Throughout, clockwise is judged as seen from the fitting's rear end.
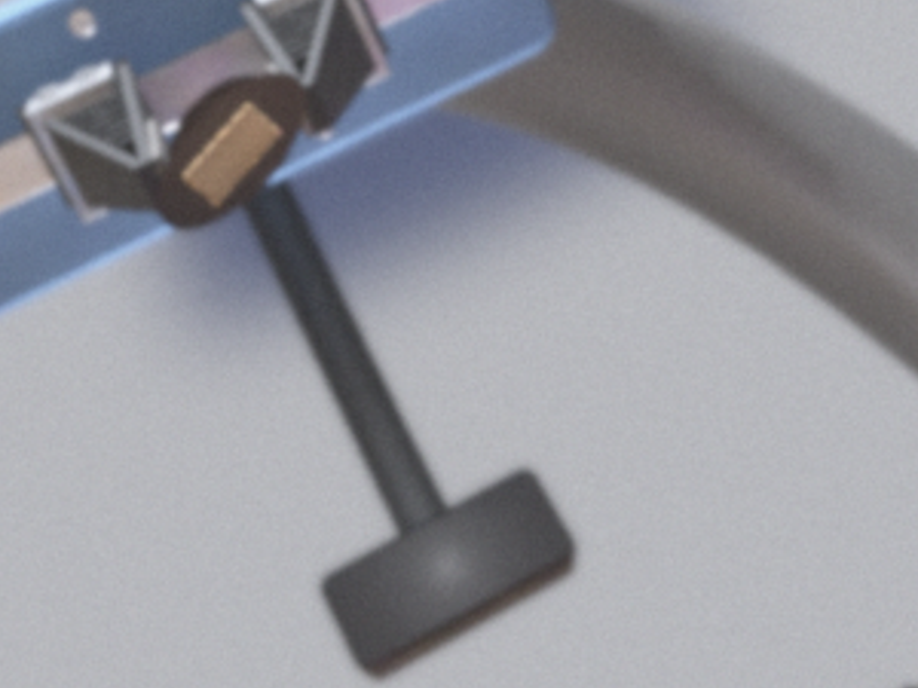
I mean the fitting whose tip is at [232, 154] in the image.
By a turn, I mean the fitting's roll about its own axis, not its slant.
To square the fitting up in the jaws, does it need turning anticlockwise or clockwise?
anticlockwise
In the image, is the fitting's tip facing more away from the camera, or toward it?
toward
